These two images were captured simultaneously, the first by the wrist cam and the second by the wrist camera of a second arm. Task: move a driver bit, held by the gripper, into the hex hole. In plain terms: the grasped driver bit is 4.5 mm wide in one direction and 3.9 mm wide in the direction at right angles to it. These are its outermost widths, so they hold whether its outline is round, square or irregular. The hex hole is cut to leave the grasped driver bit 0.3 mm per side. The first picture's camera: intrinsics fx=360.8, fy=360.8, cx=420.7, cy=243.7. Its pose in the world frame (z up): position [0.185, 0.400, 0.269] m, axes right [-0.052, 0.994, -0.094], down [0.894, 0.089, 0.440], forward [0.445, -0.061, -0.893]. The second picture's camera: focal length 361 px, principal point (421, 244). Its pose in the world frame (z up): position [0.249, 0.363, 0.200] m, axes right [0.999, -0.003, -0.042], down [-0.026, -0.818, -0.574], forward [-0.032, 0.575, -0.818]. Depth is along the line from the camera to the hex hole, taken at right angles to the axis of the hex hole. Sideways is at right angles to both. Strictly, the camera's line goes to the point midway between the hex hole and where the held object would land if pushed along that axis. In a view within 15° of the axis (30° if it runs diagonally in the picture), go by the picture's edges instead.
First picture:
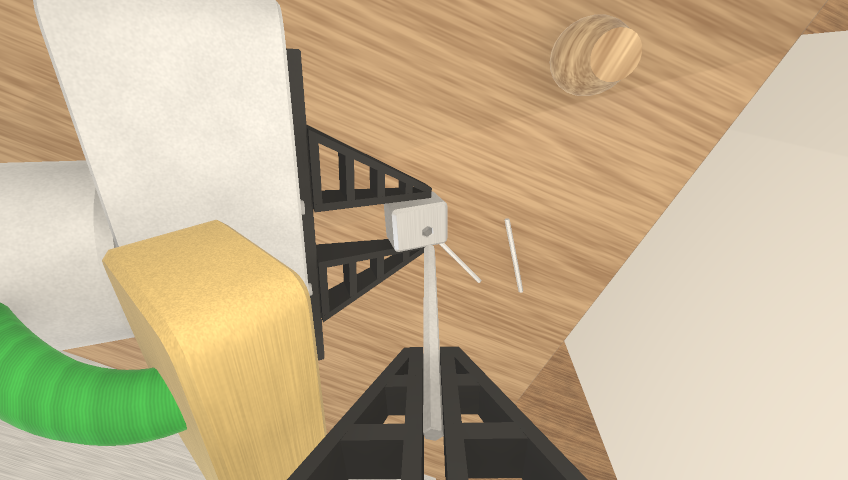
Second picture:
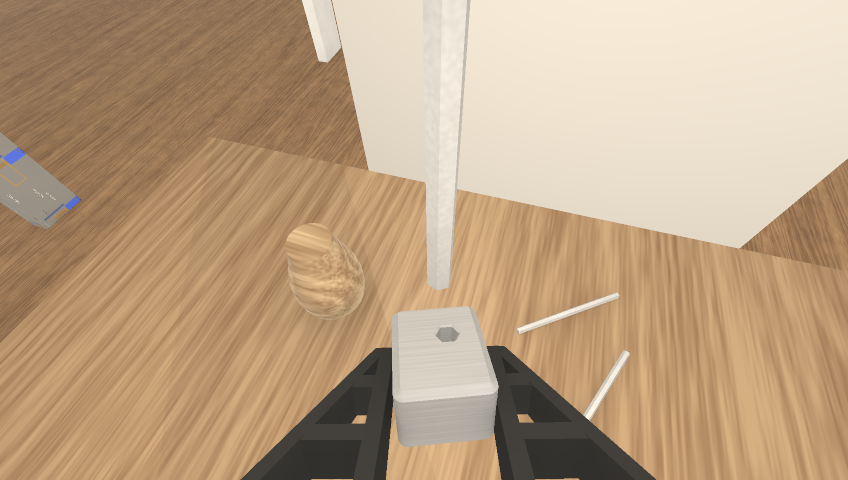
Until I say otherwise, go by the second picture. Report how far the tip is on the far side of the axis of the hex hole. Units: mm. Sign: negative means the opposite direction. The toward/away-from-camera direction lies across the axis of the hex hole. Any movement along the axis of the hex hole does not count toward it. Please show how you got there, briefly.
The second picture: tip at (439, 281), hex hole at (447, 333)
The first picture: tip at (429, 249), hex hole at (427, 231)
Let g be the gap along the axis, d the offset away from the second picture's camera, and s the offset to the right in the second picture
s ≈ -1.5 mm
In the second picture it looks 9.1 mm out along the axis: 0.72 g + 0.7 d + 0.01 s = 9.1
In the first picture it looks -3.7 mm across the axis (right is positive): 0.76 d - 0.65 s = -3.7
Solving: g = 18.6 mm, d = -6.2 mm
Final answer: -6.2
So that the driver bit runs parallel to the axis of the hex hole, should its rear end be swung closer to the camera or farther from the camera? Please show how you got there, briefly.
If it were straight, the driver bit would be seen about 54° from end-on
It's seen about 34° from end-on
Its rear end leans 54 - 34 = 20° closer to the camera, so its tip points farther from the camera
Final answer: farther
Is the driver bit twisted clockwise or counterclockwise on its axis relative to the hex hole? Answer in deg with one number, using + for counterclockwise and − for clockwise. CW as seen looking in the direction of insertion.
11
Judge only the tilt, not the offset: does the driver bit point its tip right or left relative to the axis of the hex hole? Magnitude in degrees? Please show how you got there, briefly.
Tip at (439, 281)
30 mm back along its center line: (443, 137)
If it were straight, that would be at (436, 107)
The difference has a component of 7.1 px right
At about 7.79 px/mm, that's 7.1 / 7.79 = 0.9 mm
Its rear end leans asin(0.9 / 30) = 2° that way, so its tip points left
Final answer: 2° left
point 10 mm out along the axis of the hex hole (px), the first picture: (435, 241)
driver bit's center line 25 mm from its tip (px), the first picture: (430, 284)
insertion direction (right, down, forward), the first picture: [-0.33, -0.44, 0.84]
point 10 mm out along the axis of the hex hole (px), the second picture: (447, 297)
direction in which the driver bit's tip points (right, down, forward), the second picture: [0.02, 0.64, 0.77]
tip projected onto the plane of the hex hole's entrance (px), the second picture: (440, 354)
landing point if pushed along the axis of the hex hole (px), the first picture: (414, 229)
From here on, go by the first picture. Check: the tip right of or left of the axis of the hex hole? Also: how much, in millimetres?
3.8 mm left
